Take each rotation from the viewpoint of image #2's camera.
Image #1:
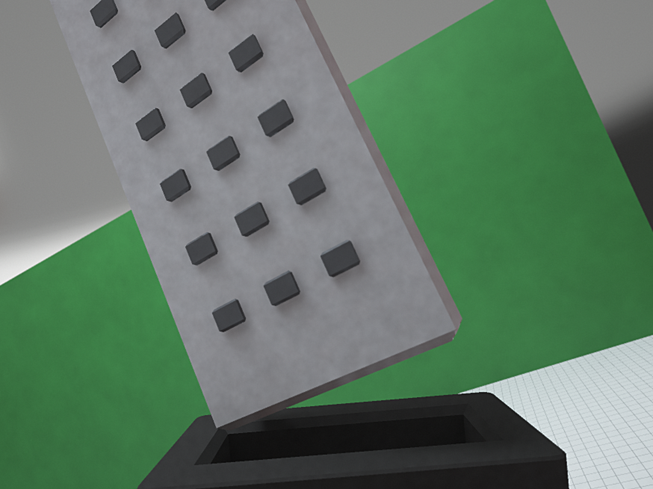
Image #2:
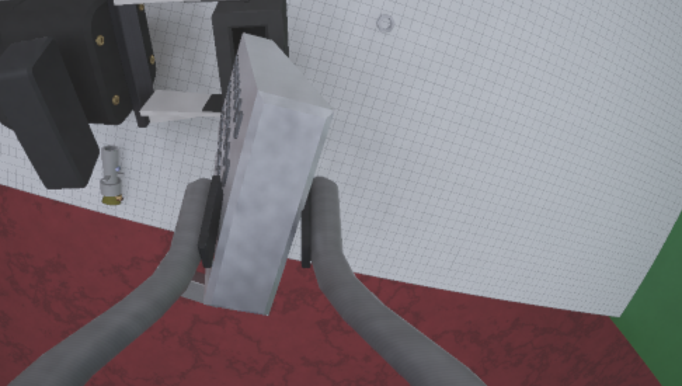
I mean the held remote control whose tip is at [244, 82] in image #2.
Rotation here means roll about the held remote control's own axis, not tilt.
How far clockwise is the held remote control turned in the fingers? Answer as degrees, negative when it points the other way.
18
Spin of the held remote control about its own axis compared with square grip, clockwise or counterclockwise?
clockwise
